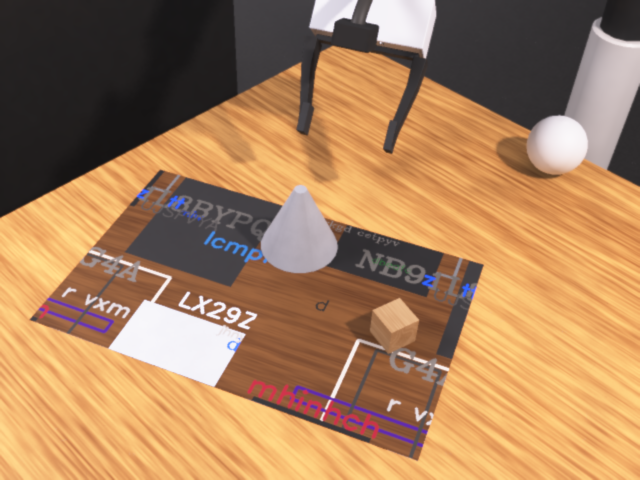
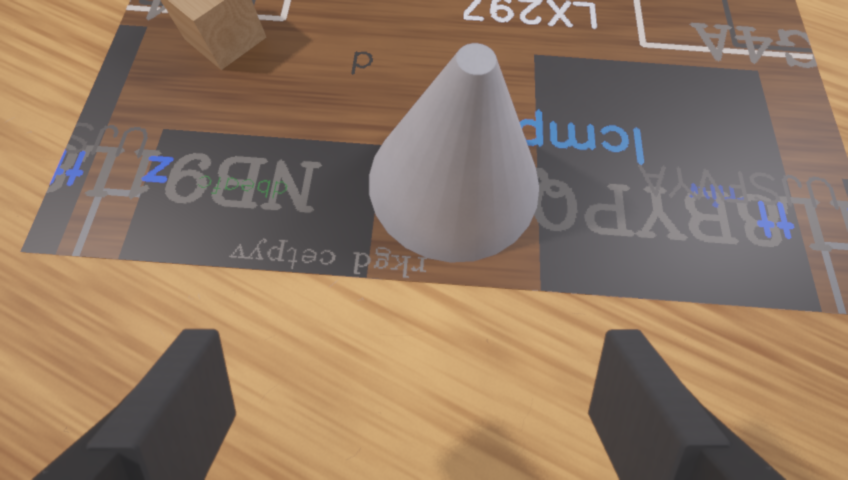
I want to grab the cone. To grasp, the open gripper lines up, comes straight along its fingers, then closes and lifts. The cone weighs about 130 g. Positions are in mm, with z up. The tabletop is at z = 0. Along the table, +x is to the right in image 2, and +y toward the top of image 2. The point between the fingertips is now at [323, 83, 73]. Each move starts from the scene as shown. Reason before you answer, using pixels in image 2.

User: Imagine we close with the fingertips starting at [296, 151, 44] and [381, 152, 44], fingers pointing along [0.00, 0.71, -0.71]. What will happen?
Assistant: Open fingertips: [340, 175] and [580, 177]
Their height above the table: 44 mm
Way in: clear.
The fingers overlap it by 2 mm from their tips.
They meet a corner or a slope.
That's too steep for friction to hold.
Answer: It slips out as the fingers close.

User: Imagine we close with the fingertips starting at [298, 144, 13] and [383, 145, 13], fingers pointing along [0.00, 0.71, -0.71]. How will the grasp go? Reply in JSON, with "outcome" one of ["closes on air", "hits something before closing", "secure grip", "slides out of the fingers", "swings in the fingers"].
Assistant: Open fingertips: [355, 228] and [561, 229]
Their height above the table: 13 mm
Way in: clear.
The fingers overlap it by 9 mm from their tips.
They meet a corner or a slope.
That's too steep for friction to hold.
Answer: {"outcome": "slides out of the fingers"}
